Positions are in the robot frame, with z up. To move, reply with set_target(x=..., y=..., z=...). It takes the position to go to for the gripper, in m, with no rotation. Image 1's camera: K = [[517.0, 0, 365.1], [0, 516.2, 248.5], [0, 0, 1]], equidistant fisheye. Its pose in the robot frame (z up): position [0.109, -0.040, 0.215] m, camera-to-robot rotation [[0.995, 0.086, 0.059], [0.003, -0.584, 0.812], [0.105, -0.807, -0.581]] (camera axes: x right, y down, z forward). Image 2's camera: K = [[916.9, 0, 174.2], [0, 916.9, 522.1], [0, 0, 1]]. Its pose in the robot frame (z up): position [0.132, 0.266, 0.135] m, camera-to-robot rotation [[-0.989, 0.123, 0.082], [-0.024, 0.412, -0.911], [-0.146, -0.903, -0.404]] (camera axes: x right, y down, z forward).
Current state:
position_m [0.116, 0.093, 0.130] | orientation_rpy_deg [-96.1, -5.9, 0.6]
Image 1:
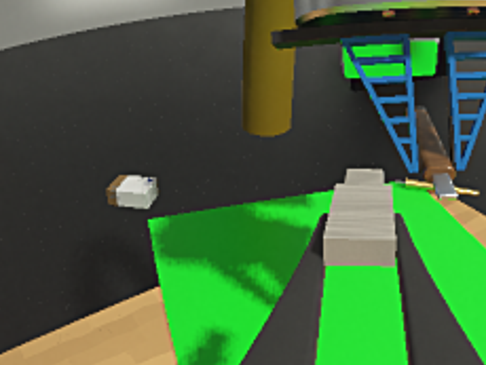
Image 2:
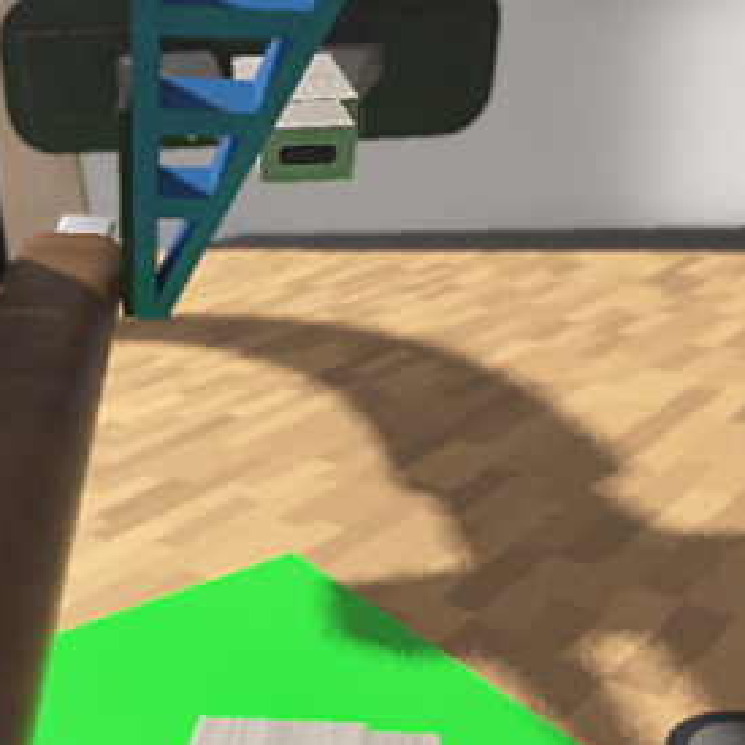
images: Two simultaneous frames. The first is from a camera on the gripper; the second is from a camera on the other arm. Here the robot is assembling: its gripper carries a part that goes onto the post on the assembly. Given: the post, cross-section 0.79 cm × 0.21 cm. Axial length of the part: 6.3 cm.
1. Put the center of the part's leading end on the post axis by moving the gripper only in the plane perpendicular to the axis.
set_target(x=0.148, y=0.093, z=0.126)
